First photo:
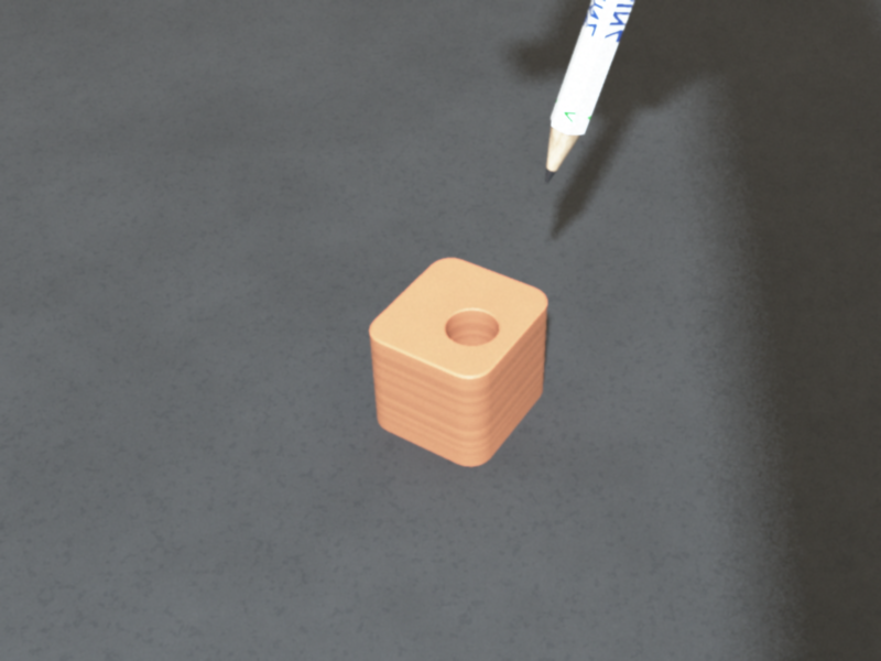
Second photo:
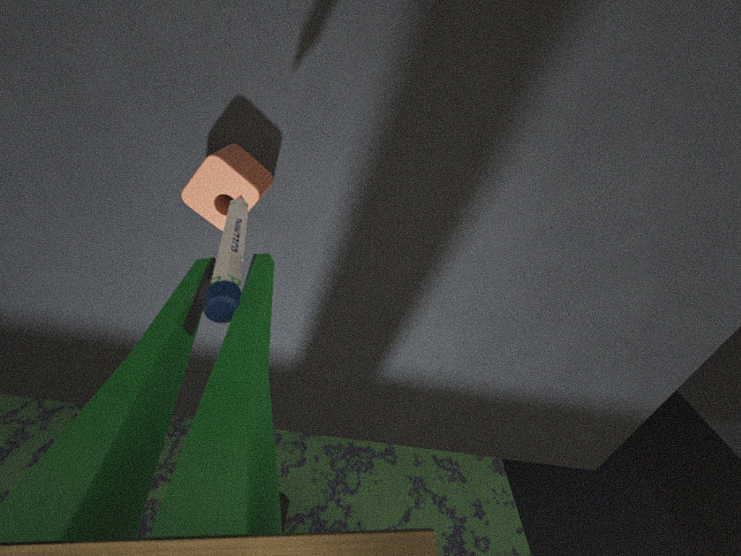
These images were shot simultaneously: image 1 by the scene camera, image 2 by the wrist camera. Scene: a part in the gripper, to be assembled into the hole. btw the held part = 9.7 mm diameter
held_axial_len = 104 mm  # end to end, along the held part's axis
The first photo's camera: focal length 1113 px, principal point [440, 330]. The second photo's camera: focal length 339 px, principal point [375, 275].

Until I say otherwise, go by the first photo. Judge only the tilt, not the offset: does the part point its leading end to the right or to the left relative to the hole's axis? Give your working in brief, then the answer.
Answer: Leading end at [546, 181]
30 mm back along its center line: [584, 79]
If it were straight, that would be at [551, 79]
The difference has a component of 32.9 px to the right
At about 4.1 px/mm, that's 32.9 / 4.1 = 8.0 mm
Its rear end leans asin(8.0 / 30) = 15° that way, so its leading end points to the left
Final answer: left

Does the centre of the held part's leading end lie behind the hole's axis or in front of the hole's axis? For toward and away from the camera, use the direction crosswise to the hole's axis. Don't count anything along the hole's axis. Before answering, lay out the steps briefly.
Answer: The first photo: leading end at [546, 181], hole at [472, 326]
The second photo: leading end at [241, 195], hole at [225, 205]
Let g be the gap along the axis, d the offset away from the first photo's camera, and s the offset to the right in the first photo
s ≈ 18.9 mm
In the first photo it looks 37.9 mm out along the axis: 0.75 g + 0.66 d - 0.03 s = 37.9
In the second photo it looks -9.2 mm out along the axis: 0.51 g - 0.69 d - 0.51 s = -9.2
Solving: g = 31.4 mm, d = 22.6 mm
Final answer: behind

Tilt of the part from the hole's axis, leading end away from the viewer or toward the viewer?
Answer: toward
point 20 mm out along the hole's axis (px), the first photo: [471, 268]
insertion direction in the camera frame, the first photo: [0.02, 0.75, 0.67]
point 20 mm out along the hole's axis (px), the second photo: [212, 216]
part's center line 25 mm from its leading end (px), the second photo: [238, 212]
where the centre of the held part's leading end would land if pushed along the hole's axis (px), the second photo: [258, 179]
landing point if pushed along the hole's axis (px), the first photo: [542, 274]

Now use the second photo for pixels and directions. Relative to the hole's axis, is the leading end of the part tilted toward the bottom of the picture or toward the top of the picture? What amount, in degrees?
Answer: 0 deg
